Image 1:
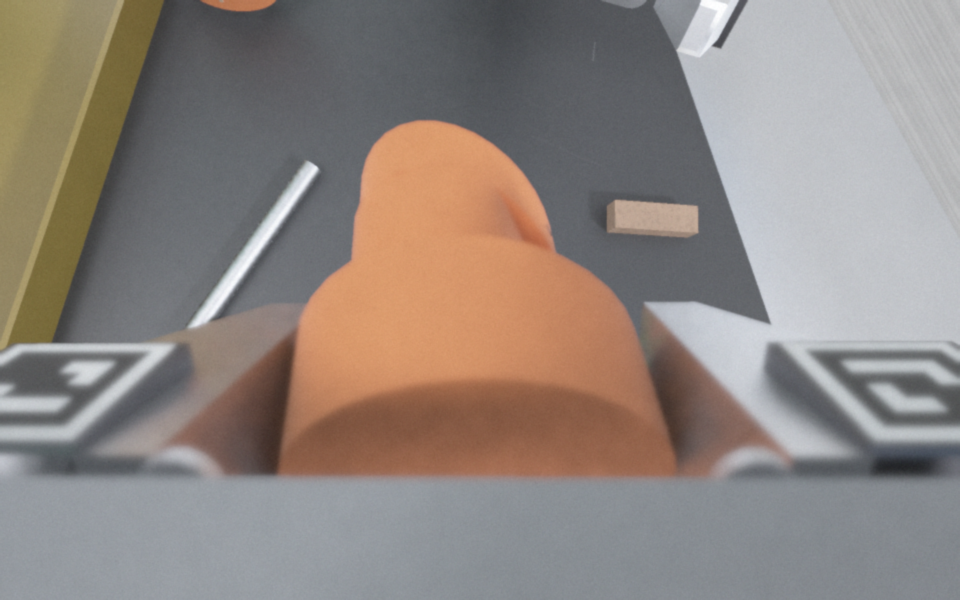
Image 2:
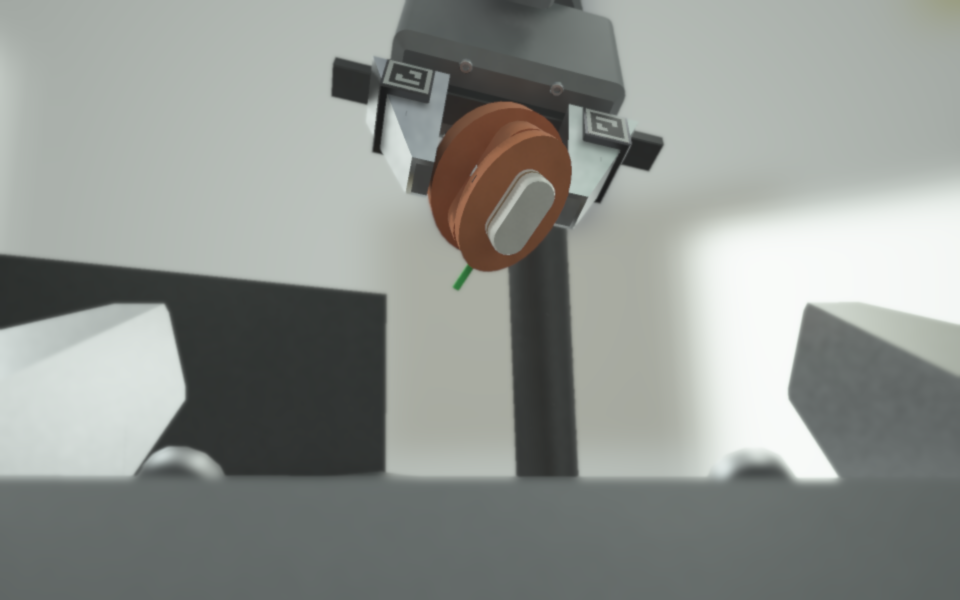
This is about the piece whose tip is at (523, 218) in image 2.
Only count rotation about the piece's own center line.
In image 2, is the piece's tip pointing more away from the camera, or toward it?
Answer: Toward
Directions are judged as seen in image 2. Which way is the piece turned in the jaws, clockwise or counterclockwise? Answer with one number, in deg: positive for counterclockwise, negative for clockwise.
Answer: -20
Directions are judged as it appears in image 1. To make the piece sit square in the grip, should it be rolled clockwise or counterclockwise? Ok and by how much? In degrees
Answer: 20° clockwise
